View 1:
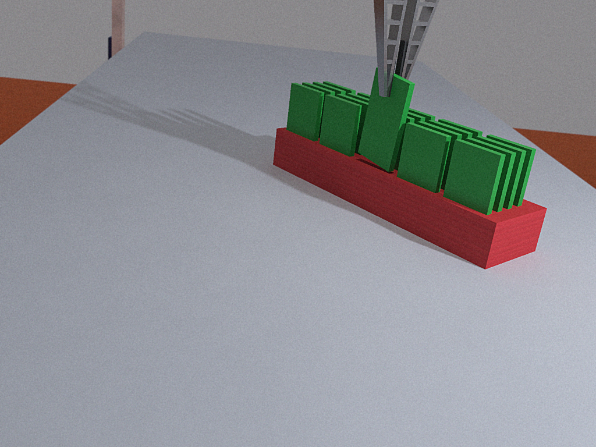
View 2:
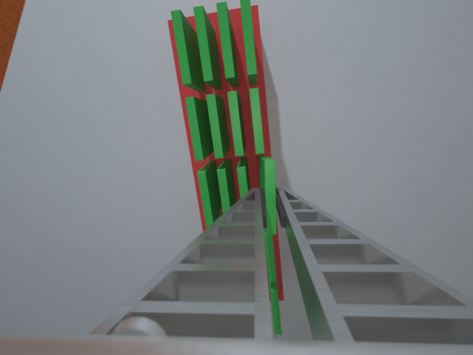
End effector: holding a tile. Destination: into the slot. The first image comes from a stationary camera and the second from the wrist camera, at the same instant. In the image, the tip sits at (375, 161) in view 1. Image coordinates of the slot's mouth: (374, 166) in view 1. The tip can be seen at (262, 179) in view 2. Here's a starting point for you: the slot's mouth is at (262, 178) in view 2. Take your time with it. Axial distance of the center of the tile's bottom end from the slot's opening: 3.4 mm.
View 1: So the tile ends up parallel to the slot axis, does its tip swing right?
Yes
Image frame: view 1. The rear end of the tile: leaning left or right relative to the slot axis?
Right
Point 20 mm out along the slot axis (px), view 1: (378, 140)
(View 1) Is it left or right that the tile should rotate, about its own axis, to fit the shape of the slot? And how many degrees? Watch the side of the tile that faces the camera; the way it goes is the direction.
Right, 4.6°
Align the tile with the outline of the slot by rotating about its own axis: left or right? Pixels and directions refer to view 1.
Right
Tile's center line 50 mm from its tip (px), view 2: (267, 192)
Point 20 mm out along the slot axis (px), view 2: (263, 185)
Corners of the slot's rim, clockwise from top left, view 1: (355, 159), (360, 158), (394, 173), (389, 173)
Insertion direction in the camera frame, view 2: [0.07, -0.25, 0.97]
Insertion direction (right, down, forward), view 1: [-0.11, 0.92, 0.39]
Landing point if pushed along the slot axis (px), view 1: (374, 165)
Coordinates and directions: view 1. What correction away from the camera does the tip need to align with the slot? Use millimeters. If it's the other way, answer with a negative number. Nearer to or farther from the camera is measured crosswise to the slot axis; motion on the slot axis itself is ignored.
0.0
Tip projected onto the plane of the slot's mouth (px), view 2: (262, 178)
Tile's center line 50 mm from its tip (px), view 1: (390, 97)
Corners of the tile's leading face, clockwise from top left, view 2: (258, 155), (265, 155), (266, 203), (259, 203)
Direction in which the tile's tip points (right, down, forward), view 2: [0.05, -0.14, 0.99]
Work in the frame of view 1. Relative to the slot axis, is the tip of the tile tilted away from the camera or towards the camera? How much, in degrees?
Away, 5.8°
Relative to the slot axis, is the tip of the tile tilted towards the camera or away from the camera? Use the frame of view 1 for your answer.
Away
